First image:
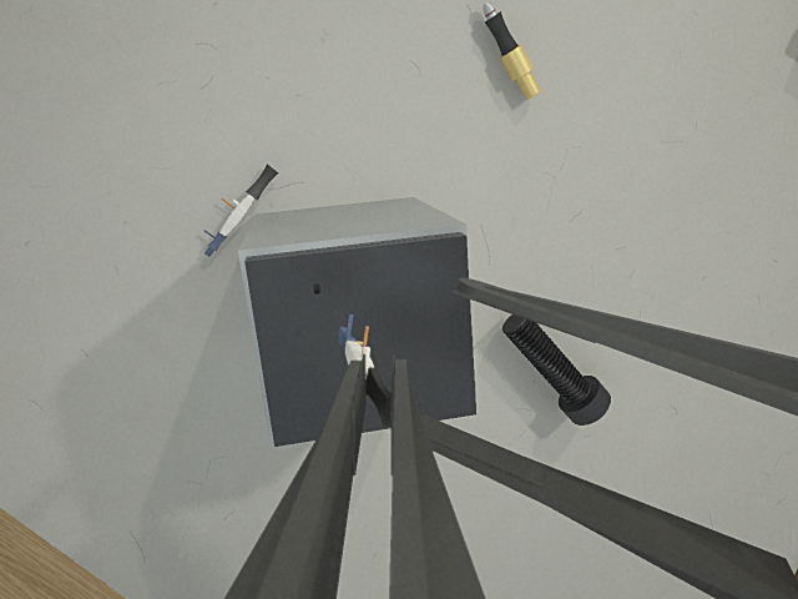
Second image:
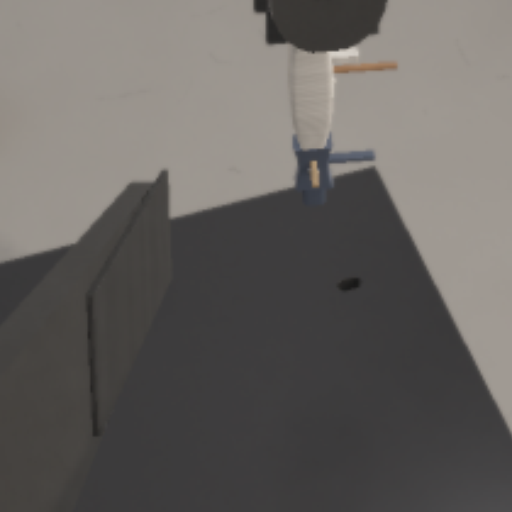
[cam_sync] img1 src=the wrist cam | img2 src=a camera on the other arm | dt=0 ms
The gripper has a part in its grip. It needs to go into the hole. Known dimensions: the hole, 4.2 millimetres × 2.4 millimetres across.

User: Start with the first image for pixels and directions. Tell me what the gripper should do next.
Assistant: Tilt the part's tail end 7° left and 3° toward the camera, pivoting on its tip. Twist it 14° counterclockwise, as seen from its tail end. Shift the part 5.7 mm left and 8.4 mm toward the camera. Then guide it straight in.

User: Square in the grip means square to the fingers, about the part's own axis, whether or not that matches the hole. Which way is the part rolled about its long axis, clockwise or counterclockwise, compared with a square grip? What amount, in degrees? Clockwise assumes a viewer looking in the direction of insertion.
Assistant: Hard to tell from this view: somewhere between 36° clockwise and 5° clockwise. I'd look again from closer, or from another side.
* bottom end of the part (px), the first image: (340, 330)
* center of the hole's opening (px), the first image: (316, 289)
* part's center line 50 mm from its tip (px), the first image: (377, 391)
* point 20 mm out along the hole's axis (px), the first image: (318, 302)
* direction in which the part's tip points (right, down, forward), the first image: [-0.29, -0.28, 0.92]
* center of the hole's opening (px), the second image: (349, 283)
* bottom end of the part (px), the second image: (314, 200)
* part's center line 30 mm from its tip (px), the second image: (310, 76)
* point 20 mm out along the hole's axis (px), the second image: (349, 206)
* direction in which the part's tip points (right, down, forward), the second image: [-0.02, 0.66, 0.75]
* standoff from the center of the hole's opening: 30.8 mm
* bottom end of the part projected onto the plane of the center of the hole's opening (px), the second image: (317, 323)
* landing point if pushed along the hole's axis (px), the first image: (335, 306)

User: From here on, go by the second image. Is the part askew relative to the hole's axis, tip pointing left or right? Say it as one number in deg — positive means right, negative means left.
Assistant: 0

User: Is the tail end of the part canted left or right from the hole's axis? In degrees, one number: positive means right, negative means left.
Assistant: 0
